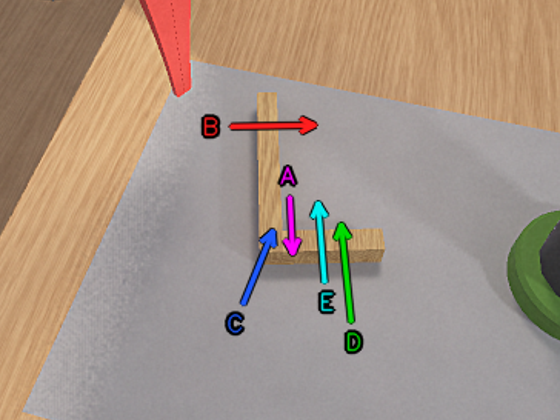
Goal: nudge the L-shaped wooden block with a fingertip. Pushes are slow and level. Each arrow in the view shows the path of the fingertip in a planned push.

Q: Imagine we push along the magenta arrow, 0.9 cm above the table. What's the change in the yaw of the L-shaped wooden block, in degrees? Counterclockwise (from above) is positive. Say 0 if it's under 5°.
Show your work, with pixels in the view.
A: The push goes from [289, 197] to [292, 252].
In the view, it goes mostly down.
The center of mass is at [288, 195].
The push's line passes through the center of mass.
Pushing down, through the center of mass, slides it with almost no turn.
Answer: 0
